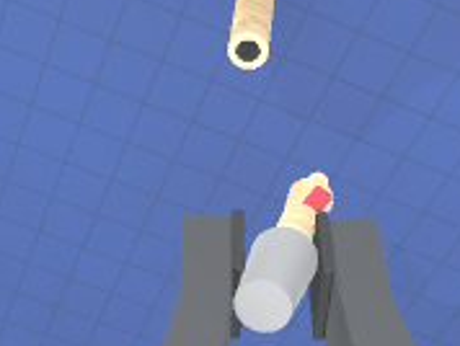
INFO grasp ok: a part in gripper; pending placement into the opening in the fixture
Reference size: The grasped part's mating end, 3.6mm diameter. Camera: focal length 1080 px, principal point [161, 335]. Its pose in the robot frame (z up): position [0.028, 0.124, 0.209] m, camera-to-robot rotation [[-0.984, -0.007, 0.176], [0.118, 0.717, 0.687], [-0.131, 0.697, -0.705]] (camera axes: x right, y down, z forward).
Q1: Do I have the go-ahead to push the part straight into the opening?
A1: Not yet. Swing the part's back end 9.3 degrees right and 13.4 degrees farther from the camera, pivoting on its tip. Move the part 14.2 mm left and 10.8 mm closer to the camera. Then slide it straight in.
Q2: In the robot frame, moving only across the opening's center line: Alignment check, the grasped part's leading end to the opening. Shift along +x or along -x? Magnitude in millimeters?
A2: 12.8 mm +x
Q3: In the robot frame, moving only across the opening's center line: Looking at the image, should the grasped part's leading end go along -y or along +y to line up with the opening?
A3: -y
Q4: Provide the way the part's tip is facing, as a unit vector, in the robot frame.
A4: [-0.13, 0.25, -0.96]
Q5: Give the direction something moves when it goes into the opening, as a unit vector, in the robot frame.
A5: [0.00, 0.00, -1.00]
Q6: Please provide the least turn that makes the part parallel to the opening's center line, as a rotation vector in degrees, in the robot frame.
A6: [-14, -8, 0]
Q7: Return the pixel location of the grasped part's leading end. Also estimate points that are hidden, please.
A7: [318, 180]
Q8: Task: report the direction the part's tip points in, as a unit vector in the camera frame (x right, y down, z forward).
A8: [0.29, -0.49, 0.82]
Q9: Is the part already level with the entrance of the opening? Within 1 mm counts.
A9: no
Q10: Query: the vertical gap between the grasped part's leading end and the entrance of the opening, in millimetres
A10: 22.0
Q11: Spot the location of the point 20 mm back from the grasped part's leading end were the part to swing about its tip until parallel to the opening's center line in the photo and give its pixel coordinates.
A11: [314, 257]
